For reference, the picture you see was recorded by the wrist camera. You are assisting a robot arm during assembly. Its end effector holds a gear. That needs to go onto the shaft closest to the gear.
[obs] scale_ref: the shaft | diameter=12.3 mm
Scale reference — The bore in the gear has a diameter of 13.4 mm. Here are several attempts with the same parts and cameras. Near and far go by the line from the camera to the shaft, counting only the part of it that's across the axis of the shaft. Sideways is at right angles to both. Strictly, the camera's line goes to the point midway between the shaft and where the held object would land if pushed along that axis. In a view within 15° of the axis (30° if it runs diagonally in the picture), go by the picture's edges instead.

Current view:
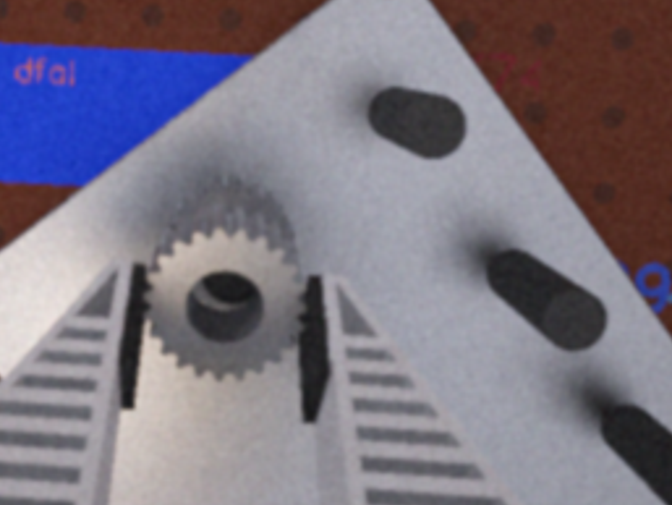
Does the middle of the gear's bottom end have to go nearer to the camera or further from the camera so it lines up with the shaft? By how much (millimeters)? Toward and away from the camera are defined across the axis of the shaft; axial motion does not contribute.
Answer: Further, 0.4 mm
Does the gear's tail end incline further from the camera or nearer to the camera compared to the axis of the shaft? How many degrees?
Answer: Further, 5.5°
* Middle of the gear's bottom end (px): (224, 276)
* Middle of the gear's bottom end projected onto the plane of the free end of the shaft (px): (223, 272)

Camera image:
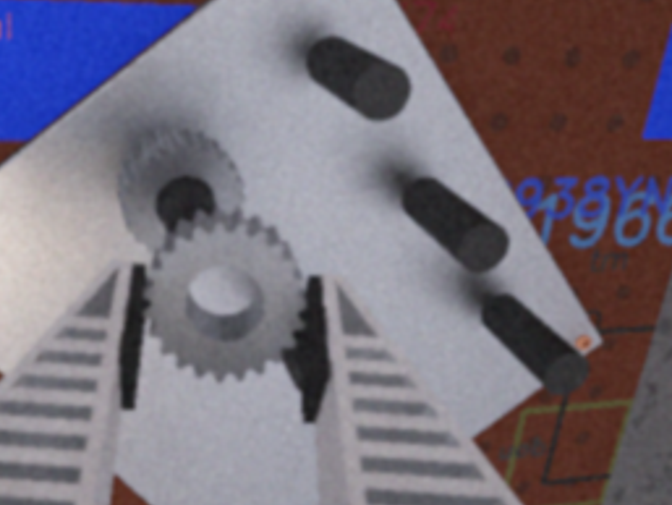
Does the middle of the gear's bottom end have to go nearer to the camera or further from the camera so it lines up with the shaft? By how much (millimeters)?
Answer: Nearer, 4.1 mm
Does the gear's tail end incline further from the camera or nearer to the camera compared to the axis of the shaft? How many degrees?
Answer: Nearer, 15.7°
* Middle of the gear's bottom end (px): (223, 280)
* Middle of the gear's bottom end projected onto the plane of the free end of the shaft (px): (209, 248)

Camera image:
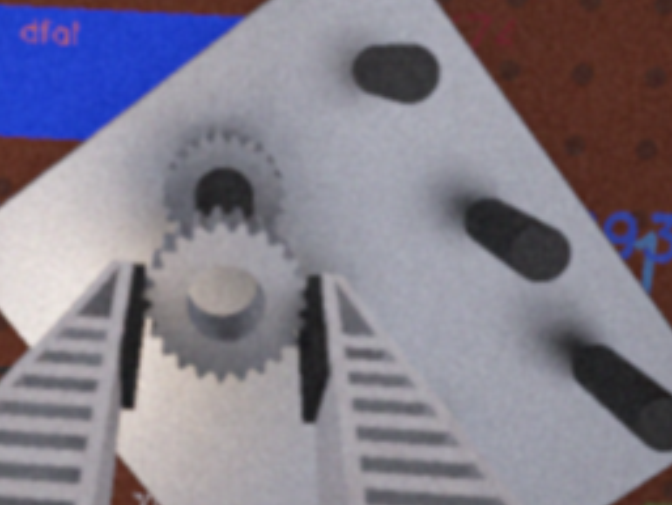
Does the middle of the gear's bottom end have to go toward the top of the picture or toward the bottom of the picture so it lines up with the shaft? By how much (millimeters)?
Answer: Up, 9.8 mm
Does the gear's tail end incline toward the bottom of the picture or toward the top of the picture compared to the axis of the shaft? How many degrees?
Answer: Up, 0.2°
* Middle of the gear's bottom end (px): (222, 280)
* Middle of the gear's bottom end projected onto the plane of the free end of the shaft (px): (221, 257)

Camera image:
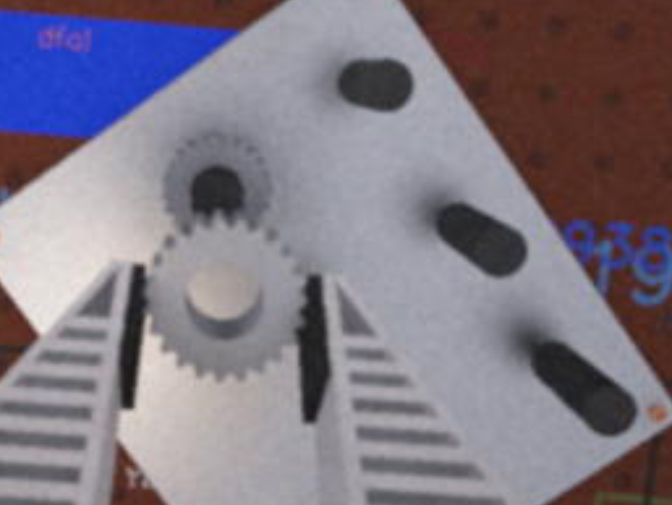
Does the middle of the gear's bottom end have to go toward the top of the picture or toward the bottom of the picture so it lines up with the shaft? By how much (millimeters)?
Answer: Up, 9.3 mm
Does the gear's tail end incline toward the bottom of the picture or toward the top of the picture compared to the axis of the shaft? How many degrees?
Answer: Up, 3.7°
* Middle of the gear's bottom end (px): (223, 283)
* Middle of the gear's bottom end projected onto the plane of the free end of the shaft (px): (221, 243)

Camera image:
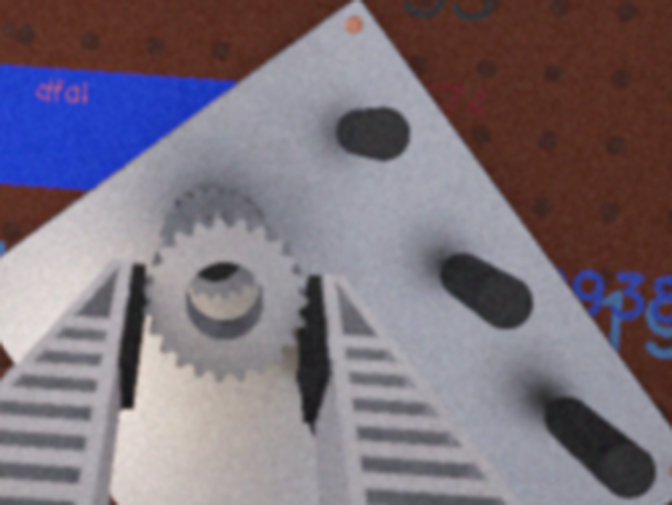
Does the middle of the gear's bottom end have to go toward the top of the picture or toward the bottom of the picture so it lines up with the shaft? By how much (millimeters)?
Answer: Up, 0.3 mm
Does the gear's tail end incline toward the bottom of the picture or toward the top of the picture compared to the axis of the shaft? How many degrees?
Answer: Down, 0.1°
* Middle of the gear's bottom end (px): (223, 283)
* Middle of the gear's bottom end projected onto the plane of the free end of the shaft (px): (223, 256)

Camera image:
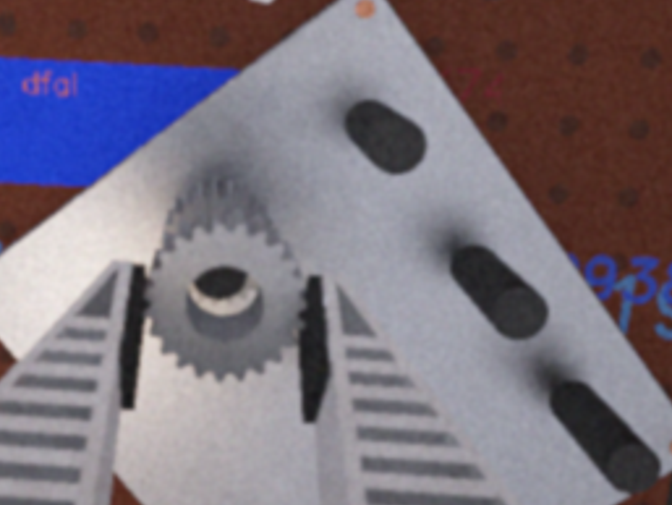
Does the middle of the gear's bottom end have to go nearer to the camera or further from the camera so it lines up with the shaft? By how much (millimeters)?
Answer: Further, 6.4 mm
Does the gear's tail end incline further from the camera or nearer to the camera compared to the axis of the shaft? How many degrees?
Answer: Nearer, 3.7°
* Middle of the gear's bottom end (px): (223, 280)
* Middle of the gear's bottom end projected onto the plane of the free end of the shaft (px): (222, 244)
